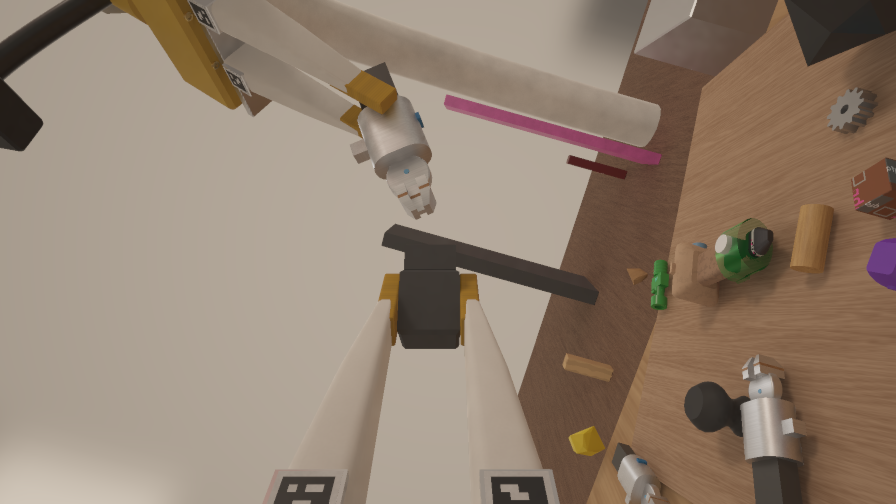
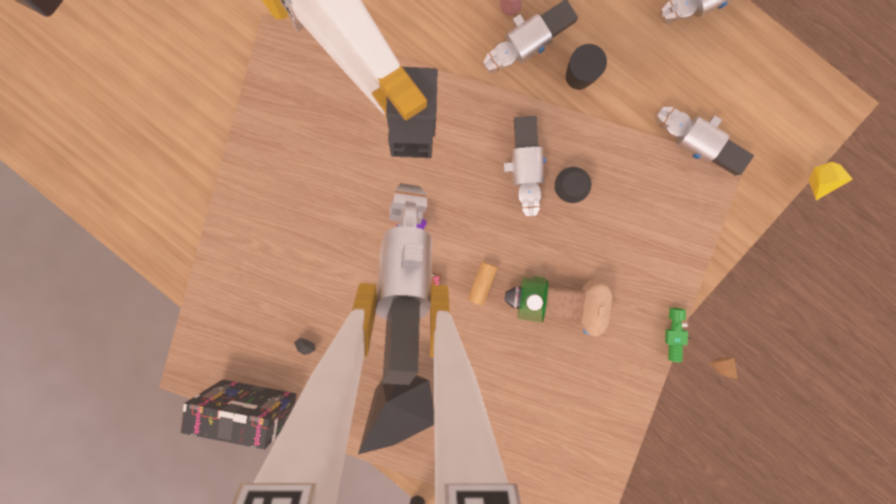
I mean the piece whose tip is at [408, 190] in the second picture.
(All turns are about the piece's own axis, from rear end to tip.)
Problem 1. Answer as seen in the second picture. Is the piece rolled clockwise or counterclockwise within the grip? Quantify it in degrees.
Clockwise, 11 deg
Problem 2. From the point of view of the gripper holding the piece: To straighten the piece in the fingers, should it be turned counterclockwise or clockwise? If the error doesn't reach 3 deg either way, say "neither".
Counterclockwise
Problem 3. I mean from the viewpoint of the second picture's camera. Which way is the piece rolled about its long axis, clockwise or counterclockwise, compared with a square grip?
Clockwise
